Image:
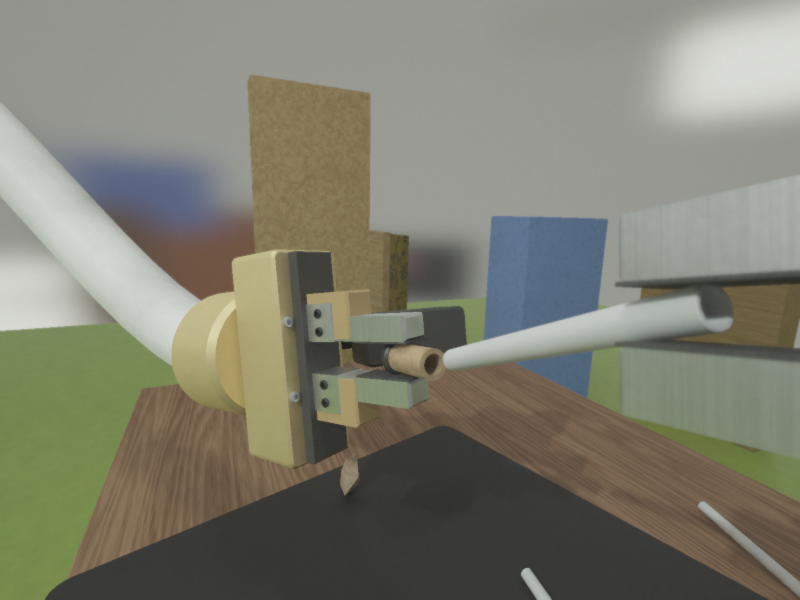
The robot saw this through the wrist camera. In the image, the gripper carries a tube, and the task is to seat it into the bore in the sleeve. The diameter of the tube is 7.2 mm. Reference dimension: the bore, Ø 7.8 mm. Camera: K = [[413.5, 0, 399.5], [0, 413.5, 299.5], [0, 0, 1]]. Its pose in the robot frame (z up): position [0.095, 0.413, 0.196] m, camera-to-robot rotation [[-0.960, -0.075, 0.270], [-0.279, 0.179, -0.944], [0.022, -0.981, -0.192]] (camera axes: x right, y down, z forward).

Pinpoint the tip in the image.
x=453, y=359

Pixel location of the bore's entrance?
x=433, y=364

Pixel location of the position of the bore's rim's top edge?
x=435, y=353

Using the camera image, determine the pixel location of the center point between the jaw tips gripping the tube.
x=642, y=314

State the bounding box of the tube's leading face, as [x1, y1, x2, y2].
[443, 349, 462, 370]

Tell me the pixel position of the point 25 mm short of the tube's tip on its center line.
x=490, y=352

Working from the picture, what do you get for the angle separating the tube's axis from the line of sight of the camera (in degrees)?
25

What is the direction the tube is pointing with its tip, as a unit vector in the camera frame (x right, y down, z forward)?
[-0.30, 0.22, 0.93]

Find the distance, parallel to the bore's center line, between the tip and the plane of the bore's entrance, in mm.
10.2 mm

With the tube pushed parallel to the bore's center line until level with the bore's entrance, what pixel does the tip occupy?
x=436, y=356

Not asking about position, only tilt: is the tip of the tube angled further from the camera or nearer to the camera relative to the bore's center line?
Further

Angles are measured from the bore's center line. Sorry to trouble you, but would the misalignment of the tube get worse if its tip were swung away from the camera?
Yes

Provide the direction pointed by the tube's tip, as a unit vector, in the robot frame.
[0.52, -0.76, -0.40]

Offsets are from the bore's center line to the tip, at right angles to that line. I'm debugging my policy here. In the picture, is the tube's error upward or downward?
Upward

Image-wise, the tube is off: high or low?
High

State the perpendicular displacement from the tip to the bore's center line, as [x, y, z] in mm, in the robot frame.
[0.6, 1.4, -2.5]

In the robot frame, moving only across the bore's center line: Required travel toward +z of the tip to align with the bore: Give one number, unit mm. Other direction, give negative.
-2.5

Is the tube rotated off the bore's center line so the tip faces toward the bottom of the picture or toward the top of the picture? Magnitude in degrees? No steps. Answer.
9 degrees down

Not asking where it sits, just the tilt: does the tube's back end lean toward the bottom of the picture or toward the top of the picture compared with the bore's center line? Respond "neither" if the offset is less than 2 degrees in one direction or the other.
Up

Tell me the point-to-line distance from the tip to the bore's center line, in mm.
2.9
